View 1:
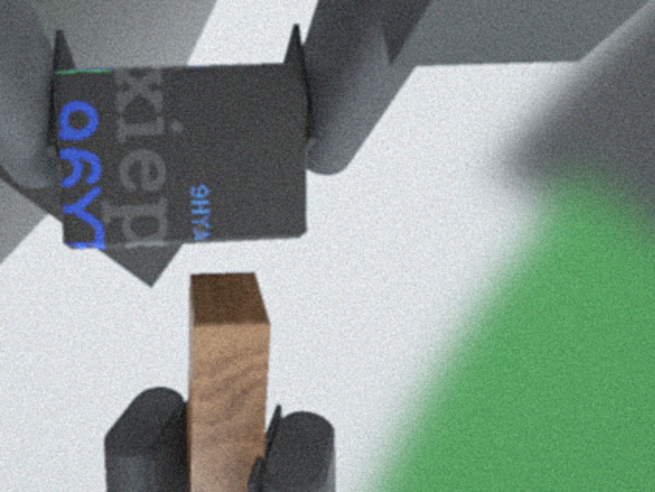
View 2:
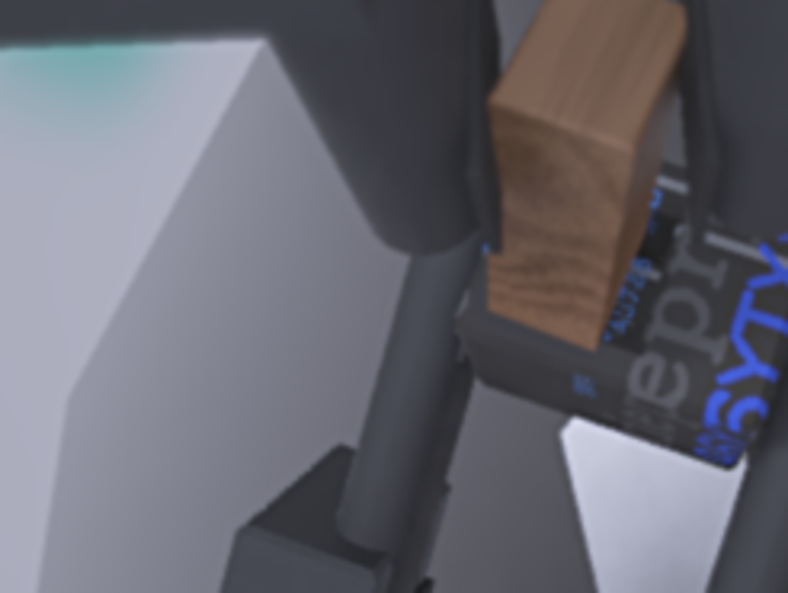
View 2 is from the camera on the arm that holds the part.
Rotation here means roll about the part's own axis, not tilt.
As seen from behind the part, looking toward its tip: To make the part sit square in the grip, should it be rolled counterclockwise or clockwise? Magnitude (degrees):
counterclockwise, 23 degrees
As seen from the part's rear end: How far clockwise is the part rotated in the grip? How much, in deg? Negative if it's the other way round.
+23
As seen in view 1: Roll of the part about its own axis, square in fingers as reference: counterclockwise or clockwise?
counterclockwise
